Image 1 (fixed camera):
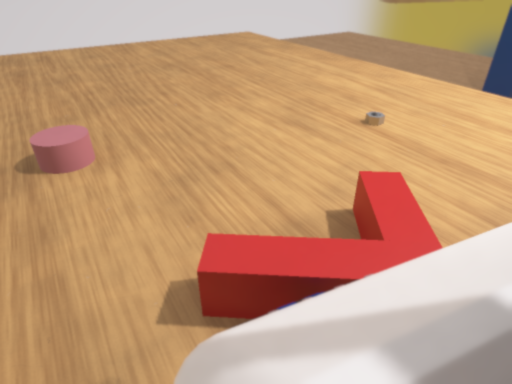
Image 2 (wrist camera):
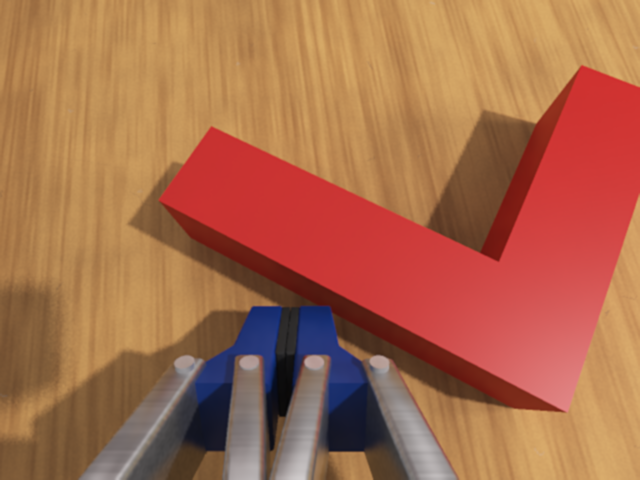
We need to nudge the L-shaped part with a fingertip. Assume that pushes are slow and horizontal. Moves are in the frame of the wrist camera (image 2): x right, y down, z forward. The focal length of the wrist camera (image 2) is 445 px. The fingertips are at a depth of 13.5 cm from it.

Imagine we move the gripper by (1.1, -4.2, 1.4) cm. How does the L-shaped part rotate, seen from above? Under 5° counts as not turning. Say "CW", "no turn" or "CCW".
CW
